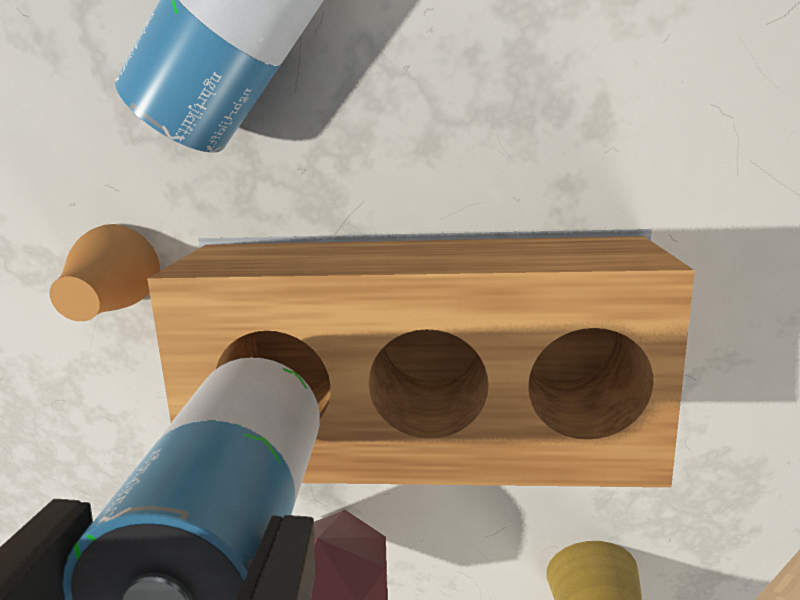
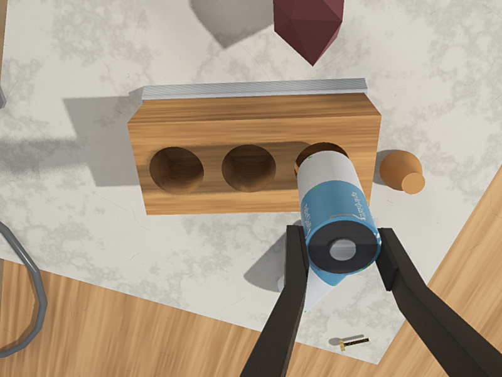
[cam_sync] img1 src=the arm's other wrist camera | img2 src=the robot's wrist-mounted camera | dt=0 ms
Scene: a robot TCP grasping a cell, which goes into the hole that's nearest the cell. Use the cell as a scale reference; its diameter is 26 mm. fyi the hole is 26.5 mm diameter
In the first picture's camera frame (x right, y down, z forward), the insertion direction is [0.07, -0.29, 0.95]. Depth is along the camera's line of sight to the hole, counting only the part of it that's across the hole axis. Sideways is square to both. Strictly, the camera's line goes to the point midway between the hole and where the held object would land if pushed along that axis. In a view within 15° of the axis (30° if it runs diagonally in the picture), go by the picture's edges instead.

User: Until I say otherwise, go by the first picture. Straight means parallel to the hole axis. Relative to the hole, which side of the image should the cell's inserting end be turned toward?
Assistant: Right

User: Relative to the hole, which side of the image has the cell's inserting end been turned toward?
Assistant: Left

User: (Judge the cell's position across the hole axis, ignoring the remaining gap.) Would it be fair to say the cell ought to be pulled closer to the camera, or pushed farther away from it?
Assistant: pulled

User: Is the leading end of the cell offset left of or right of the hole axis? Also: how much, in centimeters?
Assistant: right, 0.1 cm
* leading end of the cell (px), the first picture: (258, 414)
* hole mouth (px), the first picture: (272, 385)
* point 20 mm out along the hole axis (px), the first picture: (244, 430)
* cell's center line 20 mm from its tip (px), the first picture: (229, 469)
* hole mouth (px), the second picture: (321, 167)
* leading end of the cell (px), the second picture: (325, 176)
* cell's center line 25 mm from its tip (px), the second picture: (332, 207)
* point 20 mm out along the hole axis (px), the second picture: (328, 189)
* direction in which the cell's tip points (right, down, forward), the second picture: [0.05, -0.51, 0.86]
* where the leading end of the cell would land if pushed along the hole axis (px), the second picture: (322, 164)
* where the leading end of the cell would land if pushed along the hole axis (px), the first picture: (272, 390)

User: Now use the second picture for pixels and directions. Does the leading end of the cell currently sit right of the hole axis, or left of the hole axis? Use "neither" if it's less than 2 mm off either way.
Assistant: neither
